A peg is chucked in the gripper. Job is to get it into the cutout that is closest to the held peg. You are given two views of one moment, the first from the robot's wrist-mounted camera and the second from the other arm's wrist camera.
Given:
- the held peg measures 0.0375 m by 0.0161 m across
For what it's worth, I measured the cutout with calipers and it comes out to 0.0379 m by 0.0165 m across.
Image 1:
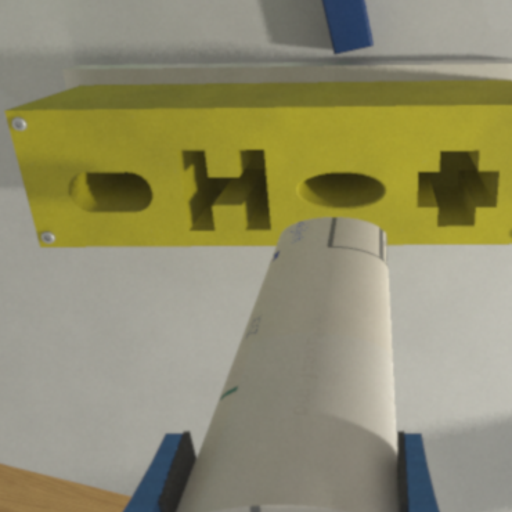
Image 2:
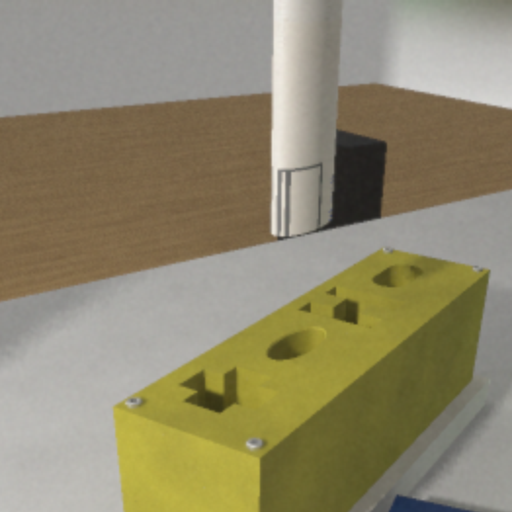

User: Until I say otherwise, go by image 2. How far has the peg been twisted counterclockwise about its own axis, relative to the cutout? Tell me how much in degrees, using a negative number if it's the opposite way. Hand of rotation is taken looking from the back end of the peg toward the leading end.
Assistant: 0.0
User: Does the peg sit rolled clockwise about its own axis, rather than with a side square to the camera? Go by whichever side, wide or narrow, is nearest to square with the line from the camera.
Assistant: Yes
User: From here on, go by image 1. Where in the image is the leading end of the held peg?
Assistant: (333, 238)
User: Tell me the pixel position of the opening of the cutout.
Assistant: (341, 190)
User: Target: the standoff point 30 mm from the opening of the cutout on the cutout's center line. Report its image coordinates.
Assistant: (336, 217)
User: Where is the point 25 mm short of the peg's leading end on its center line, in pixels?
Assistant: (327, 271)
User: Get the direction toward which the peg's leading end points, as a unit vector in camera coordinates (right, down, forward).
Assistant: [0.01, -0.38, 0.92]
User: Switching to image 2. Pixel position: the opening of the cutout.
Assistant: (297, 342)
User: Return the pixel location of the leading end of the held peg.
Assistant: (301, 224)
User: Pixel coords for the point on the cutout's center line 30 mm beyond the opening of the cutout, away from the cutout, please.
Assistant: (299, 273)
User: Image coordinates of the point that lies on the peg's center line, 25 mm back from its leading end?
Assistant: (304, 156)
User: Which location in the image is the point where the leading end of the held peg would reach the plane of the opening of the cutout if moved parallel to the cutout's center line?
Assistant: (297, 342)
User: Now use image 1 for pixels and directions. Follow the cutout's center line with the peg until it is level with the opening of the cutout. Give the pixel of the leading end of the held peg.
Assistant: (341, 190)
